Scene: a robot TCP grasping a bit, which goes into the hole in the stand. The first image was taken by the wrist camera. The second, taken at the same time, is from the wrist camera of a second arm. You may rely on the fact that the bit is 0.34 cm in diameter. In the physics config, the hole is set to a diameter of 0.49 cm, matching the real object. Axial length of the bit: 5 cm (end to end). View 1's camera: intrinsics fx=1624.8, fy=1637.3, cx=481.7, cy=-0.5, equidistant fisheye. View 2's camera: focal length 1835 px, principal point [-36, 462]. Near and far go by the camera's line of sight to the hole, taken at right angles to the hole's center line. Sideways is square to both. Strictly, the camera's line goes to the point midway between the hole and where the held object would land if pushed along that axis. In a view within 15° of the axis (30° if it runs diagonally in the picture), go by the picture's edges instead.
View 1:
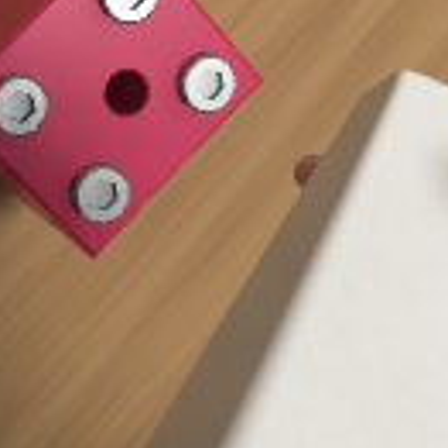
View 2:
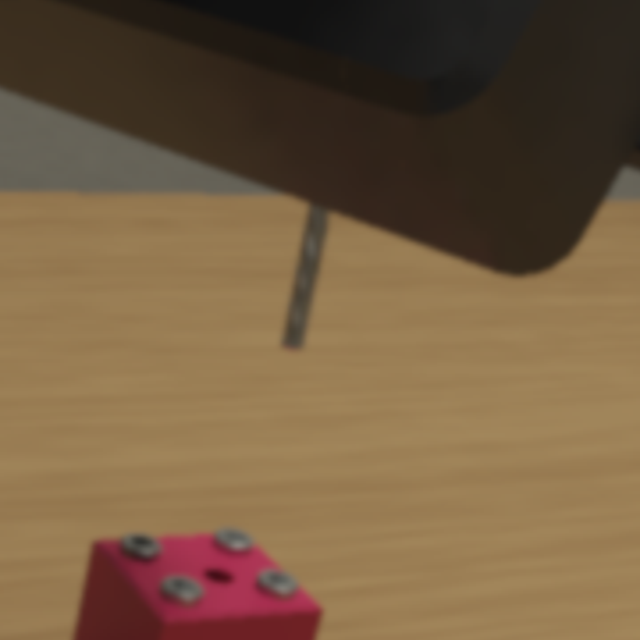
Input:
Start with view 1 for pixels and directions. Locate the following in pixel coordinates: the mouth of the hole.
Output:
[127, 93]
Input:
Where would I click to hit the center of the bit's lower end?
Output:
[310, 173]
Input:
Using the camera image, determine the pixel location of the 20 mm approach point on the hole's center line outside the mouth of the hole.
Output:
[198, 128]
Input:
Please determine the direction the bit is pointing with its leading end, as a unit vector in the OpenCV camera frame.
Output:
[-0.48, 0.06, 0.87]
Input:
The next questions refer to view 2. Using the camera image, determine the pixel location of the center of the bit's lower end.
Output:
[291, 348]
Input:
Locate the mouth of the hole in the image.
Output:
[218, 575]
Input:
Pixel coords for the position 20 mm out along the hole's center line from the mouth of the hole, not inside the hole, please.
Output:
[245, 458]
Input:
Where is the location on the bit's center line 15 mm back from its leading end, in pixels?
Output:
[312, 246]
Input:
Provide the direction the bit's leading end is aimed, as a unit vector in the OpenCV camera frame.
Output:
[-0.15, 0.96, 0.24]
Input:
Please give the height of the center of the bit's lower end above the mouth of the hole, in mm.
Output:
39 mm
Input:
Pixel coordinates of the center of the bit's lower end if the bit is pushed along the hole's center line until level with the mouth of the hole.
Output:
[235, 582]
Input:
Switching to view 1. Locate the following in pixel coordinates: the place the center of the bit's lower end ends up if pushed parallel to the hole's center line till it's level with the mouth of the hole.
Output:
[151, 97]
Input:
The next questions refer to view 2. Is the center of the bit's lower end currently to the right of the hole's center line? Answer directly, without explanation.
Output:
yes
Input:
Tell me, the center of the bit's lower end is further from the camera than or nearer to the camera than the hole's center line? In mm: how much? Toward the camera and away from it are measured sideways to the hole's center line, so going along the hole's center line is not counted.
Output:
nearer, 1 mm
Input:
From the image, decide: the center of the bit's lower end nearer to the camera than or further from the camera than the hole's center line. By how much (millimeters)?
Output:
nearer, 1 mm
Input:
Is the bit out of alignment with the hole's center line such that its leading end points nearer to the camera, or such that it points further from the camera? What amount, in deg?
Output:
nearer, 11°
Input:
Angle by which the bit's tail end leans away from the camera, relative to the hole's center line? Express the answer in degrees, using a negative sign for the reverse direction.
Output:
11
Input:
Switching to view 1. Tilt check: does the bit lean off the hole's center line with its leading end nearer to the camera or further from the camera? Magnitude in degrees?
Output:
Unclear from this view: somewhere between 15° nearer and 27° further. I'd look again from closer, or from another side.
